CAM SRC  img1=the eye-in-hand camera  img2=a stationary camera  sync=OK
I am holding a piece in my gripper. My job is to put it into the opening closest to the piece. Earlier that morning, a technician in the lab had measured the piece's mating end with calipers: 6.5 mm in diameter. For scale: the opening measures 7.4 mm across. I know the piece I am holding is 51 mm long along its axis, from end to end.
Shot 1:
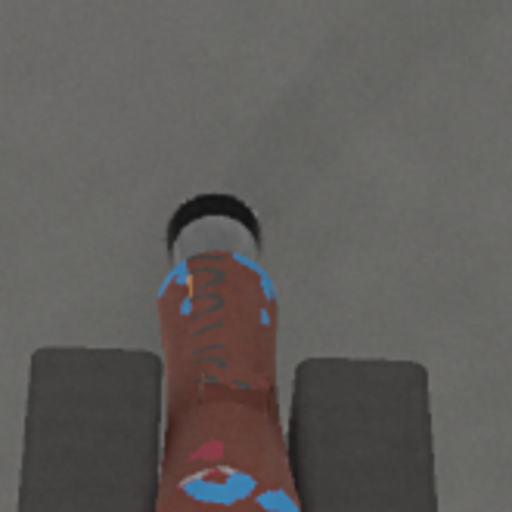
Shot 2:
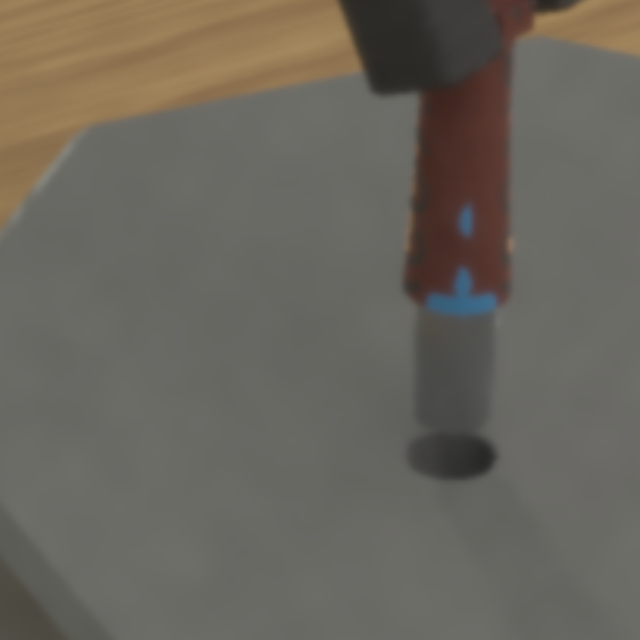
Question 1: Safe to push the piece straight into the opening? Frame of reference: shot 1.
Yes. It's lined up and straight, so slide it straight in.
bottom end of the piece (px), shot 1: (214, 255)
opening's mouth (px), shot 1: (214, 239)
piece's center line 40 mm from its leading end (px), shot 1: (224, 466)
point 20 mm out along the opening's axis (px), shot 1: (218, 328)
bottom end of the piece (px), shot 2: (451, 413)
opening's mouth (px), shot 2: (450, 453)
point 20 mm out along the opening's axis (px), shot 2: (459, 241)
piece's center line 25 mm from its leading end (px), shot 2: (463, 143)
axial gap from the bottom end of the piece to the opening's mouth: 3.9 mm
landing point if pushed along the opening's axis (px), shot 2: (450, 453)
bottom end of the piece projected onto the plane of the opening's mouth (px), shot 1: (214, 239)

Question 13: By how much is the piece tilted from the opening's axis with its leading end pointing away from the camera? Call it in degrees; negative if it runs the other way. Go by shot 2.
0
